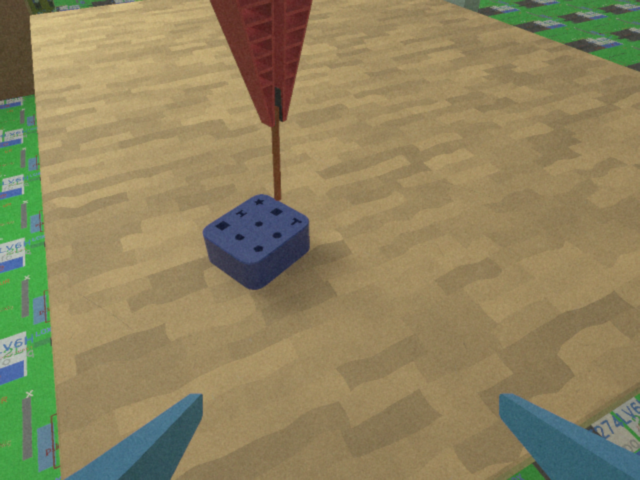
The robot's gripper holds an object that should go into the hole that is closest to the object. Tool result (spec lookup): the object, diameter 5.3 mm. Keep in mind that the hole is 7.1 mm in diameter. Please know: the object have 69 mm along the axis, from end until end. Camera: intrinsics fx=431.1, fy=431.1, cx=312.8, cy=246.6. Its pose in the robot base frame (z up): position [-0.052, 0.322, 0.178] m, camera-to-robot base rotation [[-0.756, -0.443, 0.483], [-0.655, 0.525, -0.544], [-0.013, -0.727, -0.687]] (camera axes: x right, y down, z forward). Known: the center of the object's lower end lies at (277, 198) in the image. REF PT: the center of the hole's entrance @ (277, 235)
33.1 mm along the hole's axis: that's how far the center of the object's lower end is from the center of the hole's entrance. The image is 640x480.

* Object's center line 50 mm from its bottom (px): (275, 136)
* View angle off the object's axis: 53°
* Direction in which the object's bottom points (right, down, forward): [-0.03, 0.73, 0.69]
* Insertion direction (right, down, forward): [0.01, 0.73, 0.69]
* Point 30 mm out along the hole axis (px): (274, 204)
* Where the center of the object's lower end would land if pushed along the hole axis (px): (280, 233)
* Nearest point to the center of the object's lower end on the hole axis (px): (274, 200)
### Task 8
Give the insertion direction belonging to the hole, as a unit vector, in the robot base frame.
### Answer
[0.00, 0.00, -1.00]
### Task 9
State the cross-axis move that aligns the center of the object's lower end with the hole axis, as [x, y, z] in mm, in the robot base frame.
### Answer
[0.4, 3.5, 0.0]
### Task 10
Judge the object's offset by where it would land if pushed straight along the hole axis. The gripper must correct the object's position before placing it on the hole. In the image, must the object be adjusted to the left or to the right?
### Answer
To the left
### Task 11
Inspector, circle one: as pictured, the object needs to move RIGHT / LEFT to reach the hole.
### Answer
Left
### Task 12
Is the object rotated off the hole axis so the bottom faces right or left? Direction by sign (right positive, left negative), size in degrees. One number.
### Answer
-2
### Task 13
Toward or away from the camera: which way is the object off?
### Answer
Away from the camera
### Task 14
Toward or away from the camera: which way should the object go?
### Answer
Toward the camera
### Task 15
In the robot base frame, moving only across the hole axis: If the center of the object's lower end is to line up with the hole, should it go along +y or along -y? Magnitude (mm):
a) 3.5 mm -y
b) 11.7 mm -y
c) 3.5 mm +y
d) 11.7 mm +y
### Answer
c
